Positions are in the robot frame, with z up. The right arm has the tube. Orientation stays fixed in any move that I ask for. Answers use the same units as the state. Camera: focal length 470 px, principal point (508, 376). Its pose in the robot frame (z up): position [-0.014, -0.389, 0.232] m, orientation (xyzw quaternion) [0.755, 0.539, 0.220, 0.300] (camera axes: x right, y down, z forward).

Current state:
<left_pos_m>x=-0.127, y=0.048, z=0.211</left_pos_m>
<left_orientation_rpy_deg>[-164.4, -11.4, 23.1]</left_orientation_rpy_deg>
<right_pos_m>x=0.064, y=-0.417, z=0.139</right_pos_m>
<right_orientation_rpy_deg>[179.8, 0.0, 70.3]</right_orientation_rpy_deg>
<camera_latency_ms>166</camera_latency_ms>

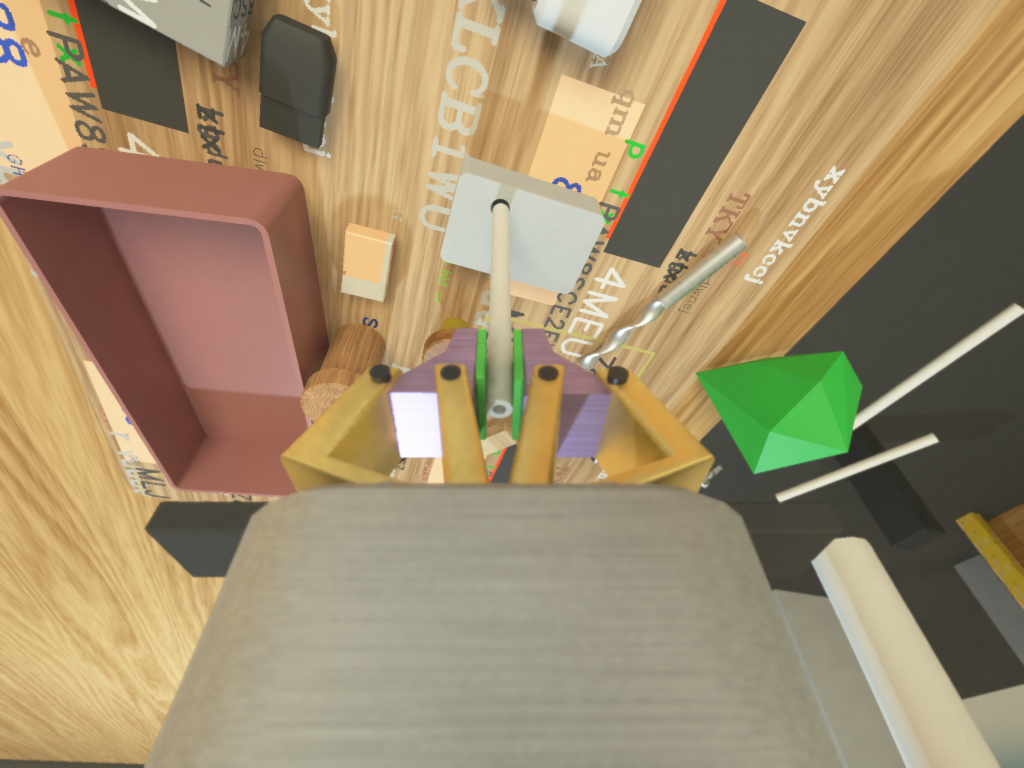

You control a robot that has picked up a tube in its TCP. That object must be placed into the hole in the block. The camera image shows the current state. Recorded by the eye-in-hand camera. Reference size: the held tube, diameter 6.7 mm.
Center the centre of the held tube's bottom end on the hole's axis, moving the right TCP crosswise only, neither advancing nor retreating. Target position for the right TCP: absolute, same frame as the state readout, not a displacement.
x=0.064, y=-0.417, z=0.139
